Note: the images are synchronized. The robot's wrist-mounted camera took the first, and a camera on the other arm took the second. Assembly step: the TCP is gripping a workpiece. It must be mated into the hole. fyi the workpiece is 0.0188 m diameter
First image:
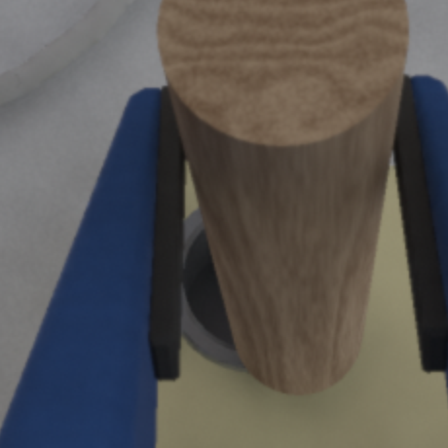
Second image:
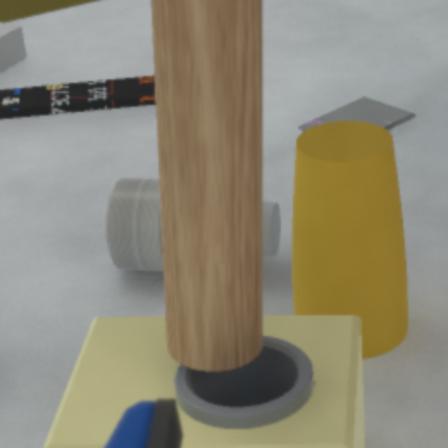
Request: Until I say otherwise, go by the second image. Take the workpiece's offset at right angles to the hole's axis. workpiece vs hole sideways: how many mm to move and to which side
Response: 5.0 mm, right
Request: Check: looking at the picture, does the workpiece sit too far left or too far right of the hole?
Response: Too far left
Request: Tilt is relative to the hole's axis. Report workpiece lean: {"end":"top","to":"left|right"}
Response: {"end":"top","to":"right"}
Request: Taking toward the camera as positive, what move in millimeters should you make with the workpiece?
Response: 8.8 mm
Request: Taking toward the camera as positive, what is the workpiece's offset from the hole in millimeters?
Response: -8.8 mm
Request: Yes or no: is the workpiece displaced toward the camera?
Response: No
